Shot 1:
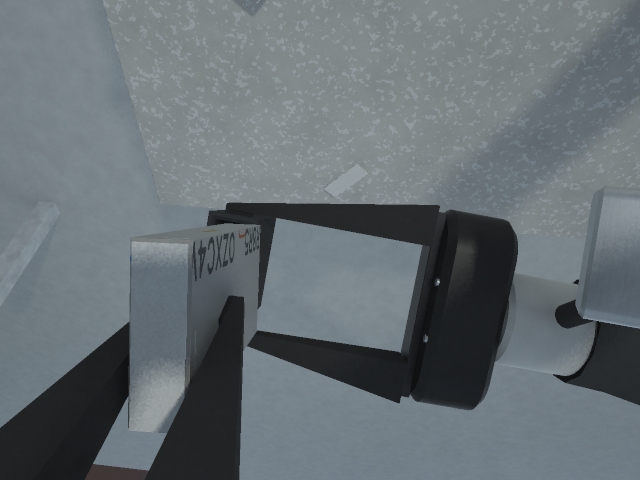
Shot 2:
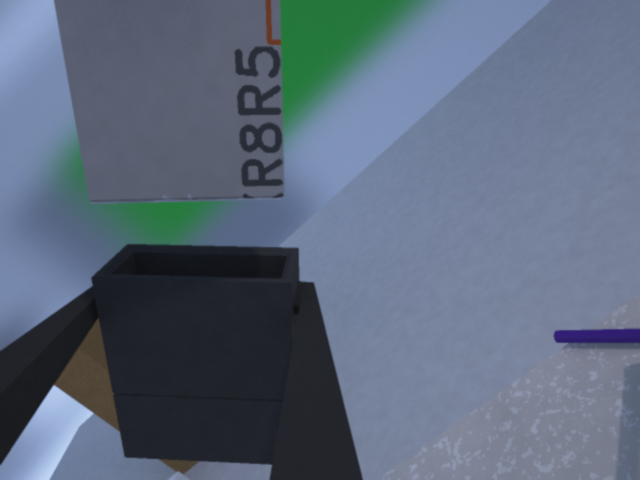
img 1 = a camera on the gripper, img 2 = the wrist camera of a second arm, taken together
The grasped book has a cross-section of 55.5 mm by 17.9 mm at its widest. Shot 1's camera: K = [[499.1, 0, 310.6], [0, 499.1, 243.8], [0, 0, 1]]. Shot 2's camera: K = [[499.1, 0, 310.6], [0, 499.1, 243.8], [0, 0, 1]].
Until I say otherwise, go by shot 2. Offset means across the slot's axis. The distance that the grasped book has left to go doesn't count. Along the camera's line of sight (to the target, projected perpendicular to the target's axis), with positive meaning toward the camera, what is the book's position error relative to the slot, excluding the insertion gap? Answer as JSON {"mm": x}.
{"mm": 16.5}

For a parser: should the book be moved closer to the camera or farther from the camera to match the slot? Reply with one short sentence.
It should be moved farther from the camera.

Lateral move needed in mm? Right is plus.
0.8 mm
